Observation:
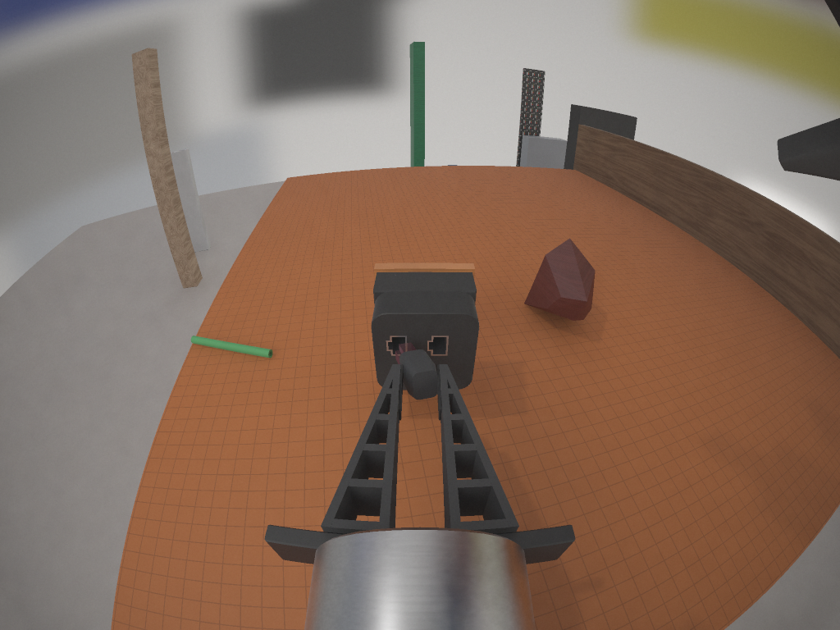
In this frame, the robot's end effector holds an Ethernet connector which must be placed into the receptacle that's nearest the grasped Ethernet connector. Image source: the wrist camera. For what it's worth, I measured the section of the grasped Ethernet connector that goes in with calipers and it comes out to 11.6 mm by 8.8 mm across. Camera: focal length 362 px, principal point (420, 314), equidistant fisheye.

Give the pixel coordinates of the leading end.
(405, 353)

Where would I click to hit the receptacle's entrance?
(398, 345)

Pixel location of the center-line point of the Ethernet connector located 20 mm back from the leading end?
(415, 370)

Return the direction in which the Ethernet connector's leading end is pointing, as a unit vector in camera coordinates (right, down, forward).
[-0.28, -0.31, 0.91]

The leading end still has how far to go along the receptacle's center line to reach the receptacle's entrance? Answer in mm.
5.8 mm

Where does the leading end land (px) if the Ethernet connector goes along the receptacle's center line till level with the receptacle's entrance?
(405, 346)

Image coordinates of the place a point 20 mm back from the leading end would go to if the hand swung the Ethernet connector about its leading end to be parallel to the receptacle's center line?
(404, 380)

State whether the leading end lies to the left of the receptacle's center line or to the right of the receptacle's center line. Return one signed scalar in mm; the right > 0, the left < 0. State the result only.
3.8

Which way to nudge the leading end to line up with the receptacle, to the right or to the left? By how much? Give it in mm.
3.8 mm left

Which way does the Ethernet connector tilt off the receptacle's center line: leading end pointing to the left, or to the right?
left

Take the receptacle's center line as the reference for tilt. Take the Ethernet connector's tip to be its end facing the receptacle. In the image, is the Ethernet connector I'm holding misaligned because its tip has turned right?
No

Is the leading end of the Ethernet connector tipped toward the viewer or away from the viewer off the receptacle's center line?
away
